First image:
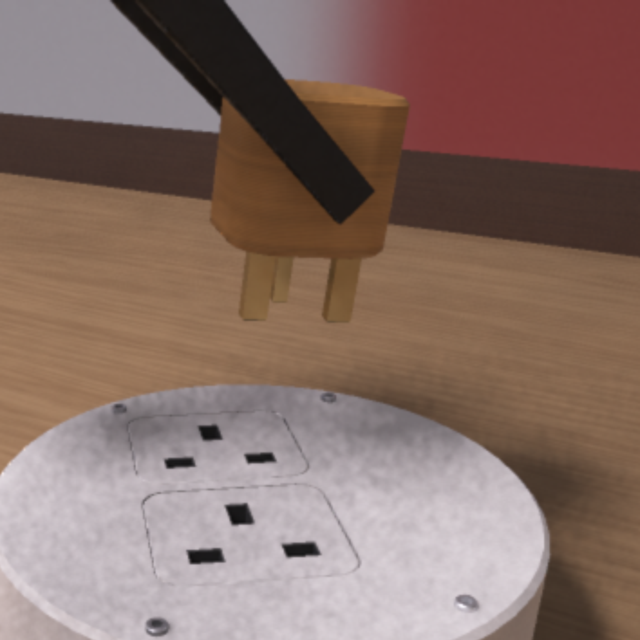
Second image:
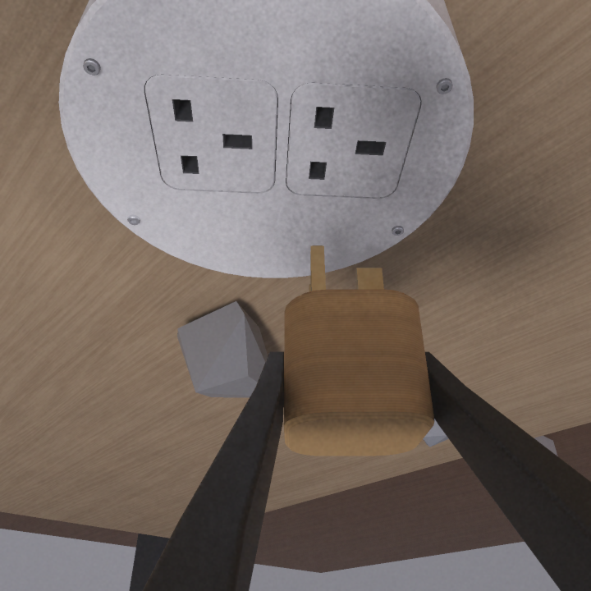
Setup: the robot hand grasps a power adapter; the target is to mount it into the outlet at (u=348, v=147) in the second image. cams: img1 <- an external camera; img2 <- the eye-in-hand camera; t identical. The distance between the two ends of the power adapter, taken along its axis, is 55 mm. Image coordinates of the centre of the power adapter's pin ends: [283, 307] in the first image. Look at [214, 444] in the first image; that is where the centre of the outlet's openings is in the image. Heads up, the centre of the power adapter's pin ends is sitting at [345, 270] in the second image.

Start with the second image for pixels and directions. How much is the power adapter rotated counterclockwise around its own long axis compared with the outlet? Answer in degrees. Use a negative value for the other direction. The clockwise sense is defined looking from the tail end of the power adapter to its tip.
3

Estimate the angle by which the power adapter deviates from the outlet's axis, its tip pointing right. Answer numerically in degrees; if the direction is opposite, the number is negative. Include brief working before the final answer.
Tip at [345, 270]
50 mm back along its center line: [354, 423]
If it were straight, that would be at [355, 417]
The difference has a component of 1.5 px left
At about 3.7 px/mm, that's 1.5 / 3.7 = 0.4 mm
Its tail end leans asin(0.4 / 50) = 0° that way
Final answer: 0

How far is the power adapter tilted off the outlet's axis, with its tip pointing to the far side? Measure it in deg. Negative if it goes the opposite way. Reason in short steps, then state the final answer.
Tip at [345, 270]
50 mm back along its center line: [354, 423]
If it were straight, that would be at [355, 417]
The difference has a component of 6.4 px to the far side
At about 1.41 px/mm, that's 6.4 / 1.41 = 4.5 mm
Its tail end leans asin(4.5 / 50) = 5° that way, so its tip points to the near side
Final answer: -5

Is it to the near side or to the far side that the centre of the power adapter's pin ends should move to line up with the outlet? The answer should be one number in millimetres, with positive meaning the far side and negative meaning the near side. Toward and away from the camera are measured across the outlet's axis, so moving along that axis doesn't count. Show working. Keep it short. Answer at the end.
The second image: tip at [345, 270], outlet at [348, 147]
The first image: tip at [283, 307], outlet at [214, 444]
Let g be the gap along the axis, d the offset away from the second image's camera, and s the offset to the right in the second image
s ≈ -4.4 mm
In the second image it looks 37.9 mm out along the axis: 0.63 g + 0.77 d + 0.01 s = 37.9
In the first image it looks 17.2 mm across the axis (right is positive): 0.93 d - 0.36 s = 17.2
Solving: g = 39.7 mm, d = 16.8 mm
Final answer: -16.8
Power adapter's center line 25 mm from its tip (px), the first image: [297, 212]
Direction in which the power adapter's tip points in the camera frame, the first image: [-0.08, 0.90, 0.43]
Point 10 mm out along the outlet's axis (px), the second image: [350, 166]
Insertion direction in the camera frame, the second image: [0.00, -0.82, 0.58]
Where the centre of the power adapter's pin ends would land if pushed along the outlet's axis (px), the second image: [339, 185]
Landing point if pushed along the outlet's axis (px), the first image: [276, 442]

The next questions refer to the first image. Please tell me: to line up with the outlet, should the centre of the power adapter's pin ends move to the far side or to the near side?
Near side

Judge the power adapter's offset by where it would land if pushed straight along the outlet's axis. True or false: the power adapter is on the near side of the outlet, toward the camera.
False
